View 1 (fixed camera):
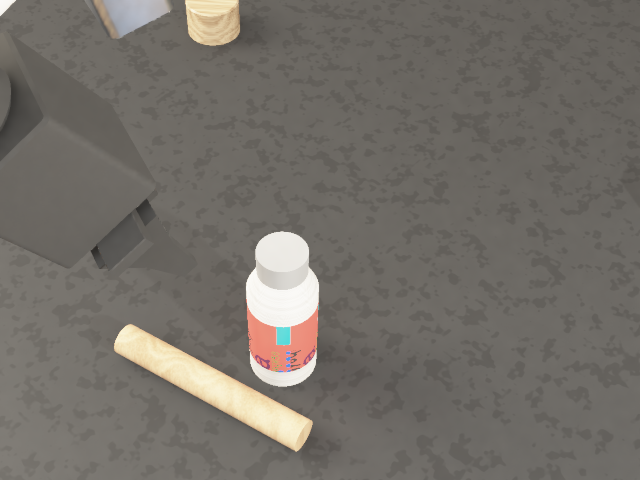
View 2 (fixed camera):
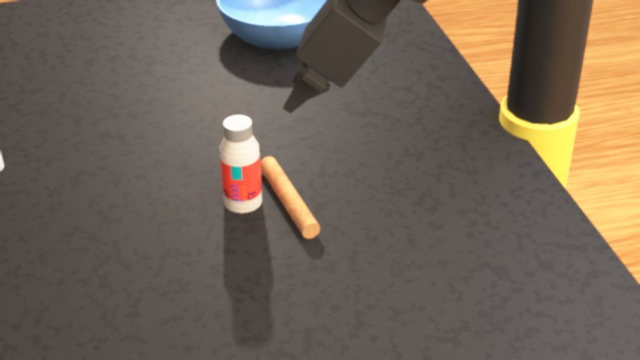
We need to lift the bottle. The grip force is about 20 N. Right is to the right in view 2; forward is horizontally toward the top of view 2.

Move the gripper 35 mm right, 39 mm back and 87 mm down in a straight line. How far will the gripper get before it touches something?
All the way
